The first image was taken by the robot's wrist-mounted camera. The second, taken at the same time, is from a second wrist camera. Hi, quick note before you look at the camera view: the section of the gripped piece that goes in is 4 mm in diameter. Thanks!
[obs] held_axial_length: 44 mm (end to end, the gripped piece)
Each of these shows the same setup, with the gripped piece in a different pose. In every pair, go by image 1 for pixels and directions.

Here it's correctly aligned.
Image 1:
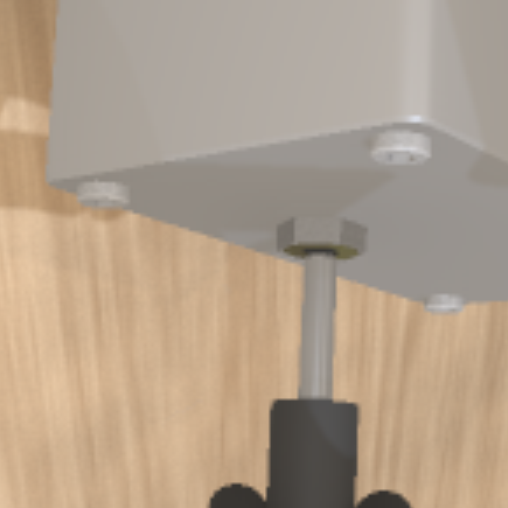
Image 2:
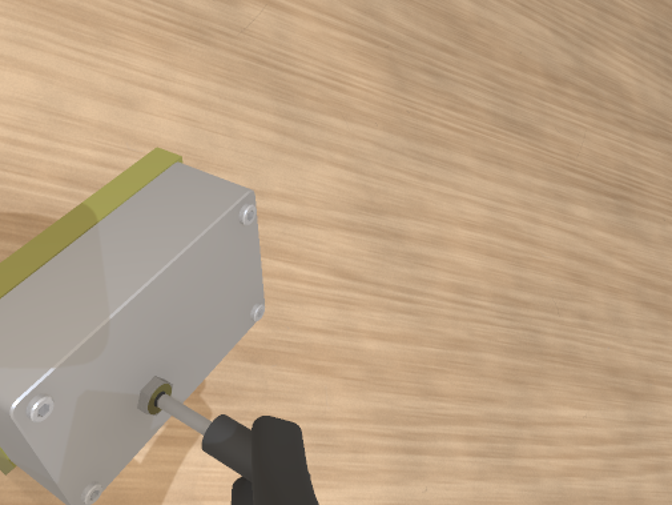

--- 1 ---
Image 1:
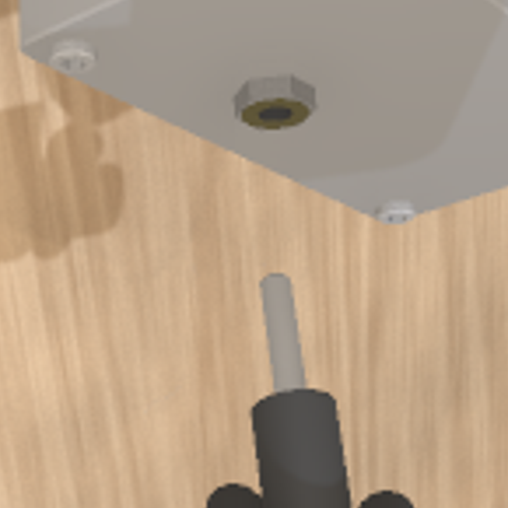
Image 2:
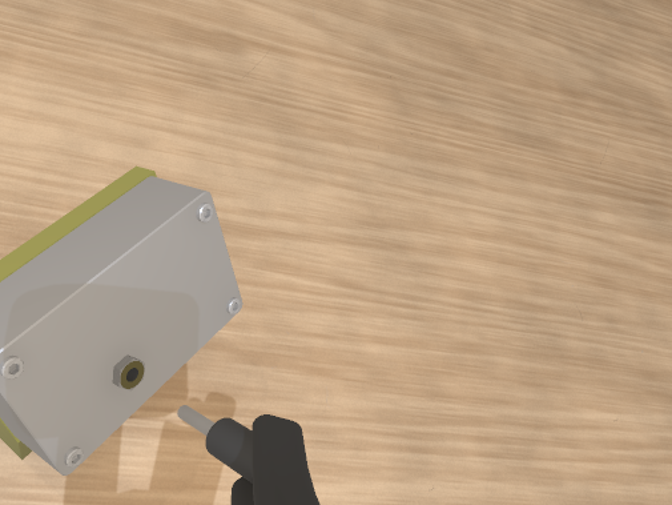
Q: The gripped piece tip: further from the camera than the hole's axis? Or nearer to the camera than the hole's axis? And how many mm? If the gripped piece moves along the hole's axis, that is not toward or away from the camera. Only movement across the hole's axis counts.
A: nearer, 0.9 mm
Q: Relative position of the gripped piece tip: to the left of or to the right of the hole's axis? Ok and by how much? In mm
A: left, 1.3 mm
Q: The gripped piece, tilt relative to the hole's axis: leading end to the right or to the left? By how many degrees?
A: left, 4°
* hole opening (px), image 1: x=275, y=114
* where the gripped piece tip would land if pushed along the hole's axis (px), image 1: x=265, y=111
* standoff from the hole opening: 23.1 mm

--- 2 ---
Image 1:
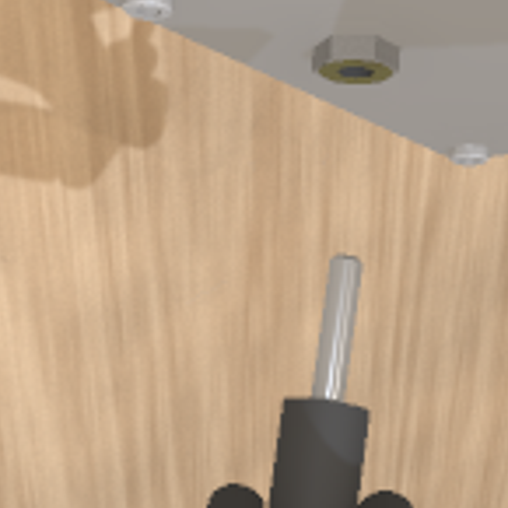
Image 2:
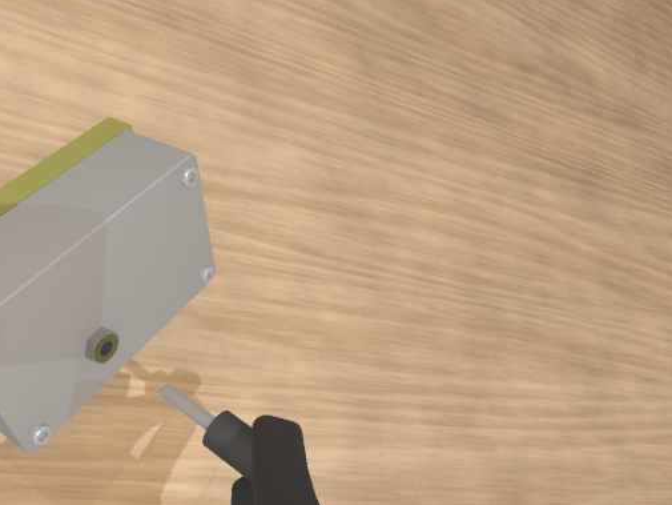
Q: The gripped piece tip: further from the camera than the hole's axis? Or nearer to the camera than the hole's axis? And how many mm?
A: nearer, 2.2 mm
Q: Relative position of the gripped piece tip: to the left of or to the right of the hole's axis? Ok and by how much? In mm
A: left, 0.2 mm
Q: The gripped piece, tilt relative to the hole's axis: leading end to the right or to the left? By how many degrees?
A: right, 6°
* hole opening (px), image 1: x=355, y=72
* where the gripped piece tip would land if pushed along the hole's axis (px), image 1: x=354, y=66
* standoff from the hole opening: 23.9 mm

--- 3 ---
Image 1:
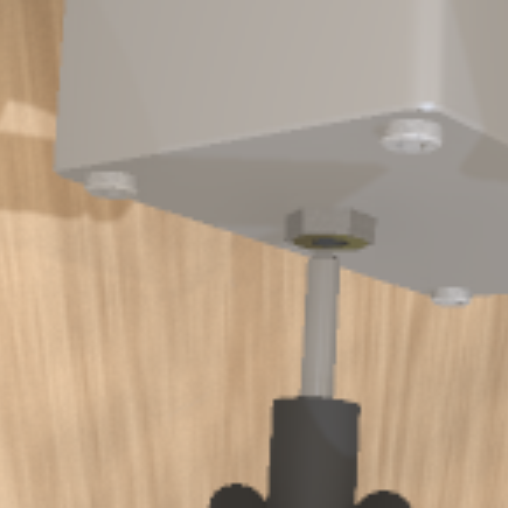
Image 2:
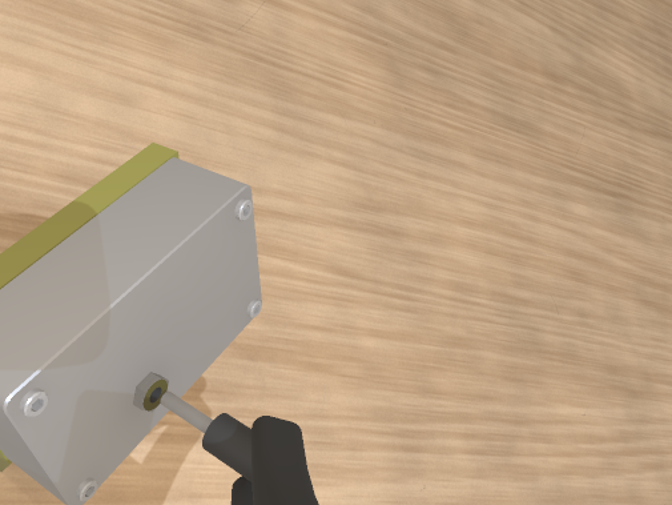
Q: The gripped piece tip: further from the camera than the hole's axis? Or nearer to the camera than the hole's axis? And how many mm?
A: further, 2.3 mm
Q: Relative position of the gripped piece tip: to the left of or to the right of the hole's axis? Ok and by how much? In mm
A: left, 0.6 mm
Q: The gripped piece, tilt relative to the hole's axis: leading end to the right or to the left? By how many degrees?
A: right, 1°
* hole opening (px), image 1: x=329, y=242
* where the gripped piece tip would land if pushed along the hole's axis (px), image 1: x=324, y=246
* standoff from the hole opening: 1.3 mm
